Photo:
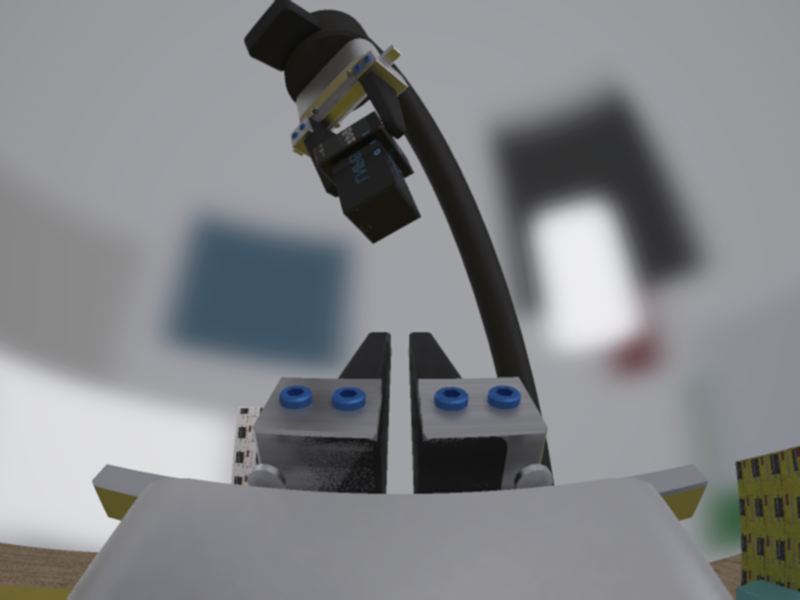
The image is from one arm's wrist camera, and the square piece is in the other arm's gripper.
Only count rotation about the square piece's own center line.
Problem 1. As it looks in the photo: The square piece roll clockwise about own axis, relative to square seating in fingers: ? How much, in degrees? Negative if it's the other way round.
16
